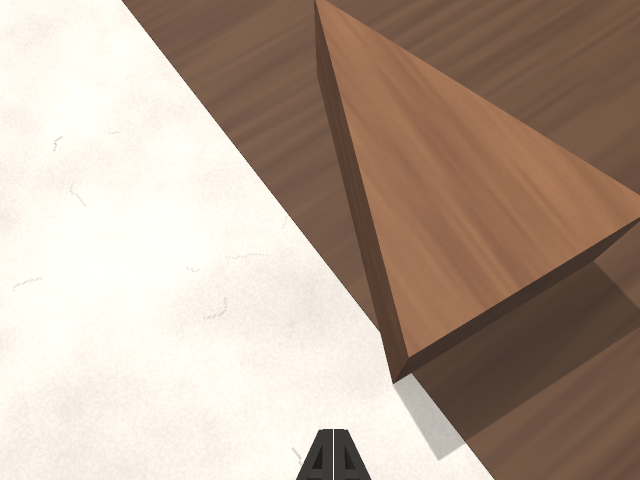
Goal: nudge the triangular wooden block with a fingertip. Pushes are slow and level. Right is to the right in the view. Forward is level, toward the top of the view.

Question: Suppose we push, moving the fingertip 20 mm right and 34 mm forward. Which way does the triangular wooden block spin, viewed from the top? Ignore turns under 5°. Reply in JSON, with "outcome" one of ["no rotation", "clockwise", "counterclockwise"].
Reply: {"outcome": "counterclockwise"}

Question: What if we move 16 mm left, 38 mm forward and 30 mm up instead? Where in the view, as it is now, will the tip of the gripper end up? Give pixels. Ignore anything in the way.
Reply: (247, 229)

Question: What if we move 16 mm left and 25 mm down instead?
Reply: (270, 454)
